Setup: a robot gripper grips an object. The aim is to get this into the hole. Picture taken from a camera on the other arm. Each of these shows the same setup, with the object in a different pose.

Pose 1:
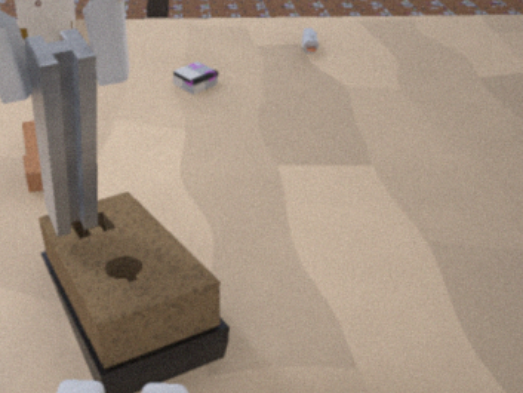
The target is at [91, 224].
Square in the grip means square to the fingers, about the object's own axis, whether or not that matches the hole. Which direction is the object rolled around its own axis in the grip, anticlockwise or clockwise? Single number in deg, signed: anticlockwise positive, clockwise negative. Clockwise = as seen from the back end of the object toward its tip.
24

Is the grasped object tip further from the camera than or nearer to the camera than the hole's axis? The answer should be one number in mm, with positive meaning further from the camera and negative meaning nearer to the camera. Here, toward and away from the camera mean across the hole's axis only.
-14.3

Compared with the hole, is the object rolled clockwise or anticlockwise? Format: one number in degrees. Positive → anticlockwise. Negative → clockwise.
-1

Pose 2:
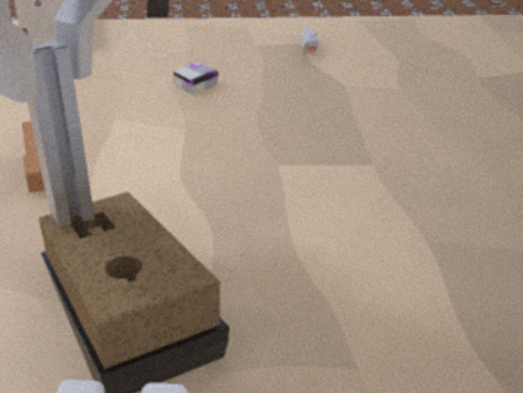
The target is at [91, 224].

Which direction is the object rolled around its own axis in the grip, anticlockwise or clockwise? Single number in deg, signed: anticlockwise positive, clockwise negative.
-28

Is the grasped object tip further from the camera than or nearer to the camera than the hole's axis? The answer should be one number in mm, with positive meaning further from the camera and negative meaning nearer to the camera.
8.8

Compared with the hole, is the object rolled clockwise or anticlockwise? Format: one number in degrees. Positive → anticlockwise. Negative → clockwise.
0

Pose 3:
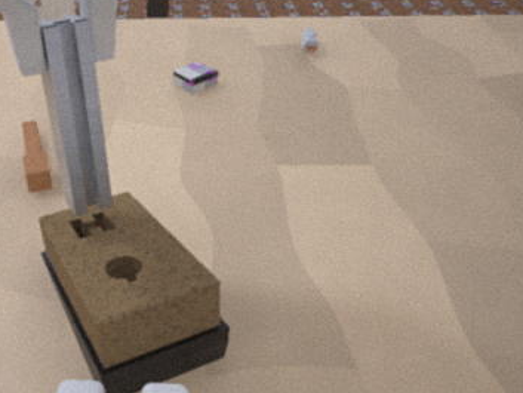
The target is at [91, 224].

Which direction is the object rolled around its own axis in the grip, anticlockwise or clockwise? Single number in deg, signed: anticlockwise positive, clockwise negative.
2

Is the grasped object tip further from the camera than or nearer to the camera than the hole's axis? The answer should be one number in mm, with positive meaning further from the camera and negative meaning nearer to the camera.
0.1

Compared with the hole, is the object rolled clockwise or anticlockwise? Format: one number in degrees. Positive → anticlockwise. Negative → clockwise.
0

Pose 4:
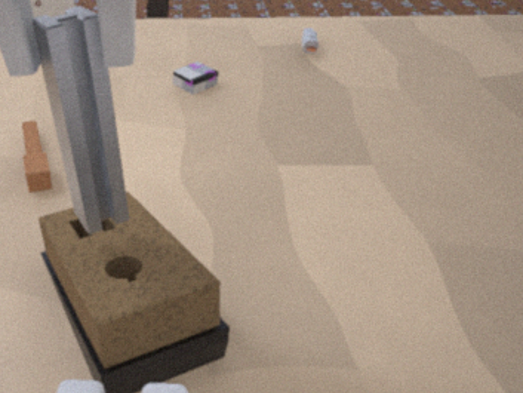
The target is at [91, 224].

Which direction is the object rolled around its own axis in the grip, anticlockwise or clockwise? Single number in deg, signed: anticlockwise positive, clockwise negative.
29

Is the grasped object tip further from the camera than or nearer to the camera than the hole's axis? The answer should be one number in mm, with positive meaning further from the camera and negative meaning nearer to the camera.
-23.2

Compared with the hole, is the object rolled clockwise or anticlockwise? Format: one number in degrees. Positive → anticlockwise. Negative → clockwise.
1

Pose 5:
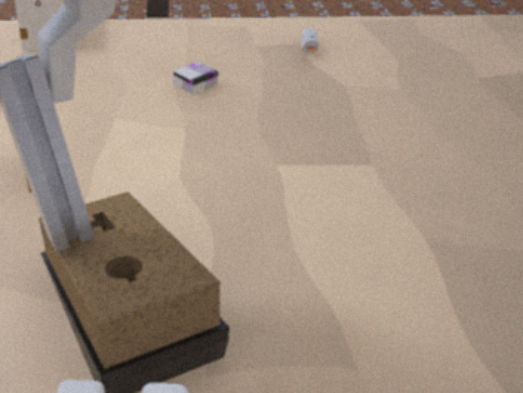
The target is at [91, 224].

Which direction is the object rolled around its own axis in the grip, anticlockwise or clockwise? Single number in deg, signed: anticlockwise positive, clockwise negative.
-3

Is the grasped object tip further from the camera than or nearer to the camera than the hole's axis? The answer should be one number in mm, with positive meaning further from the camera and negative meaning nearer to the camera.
-11.8

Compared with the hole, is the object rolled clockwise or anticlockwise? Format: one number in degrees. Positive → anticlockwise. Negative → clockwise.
-1
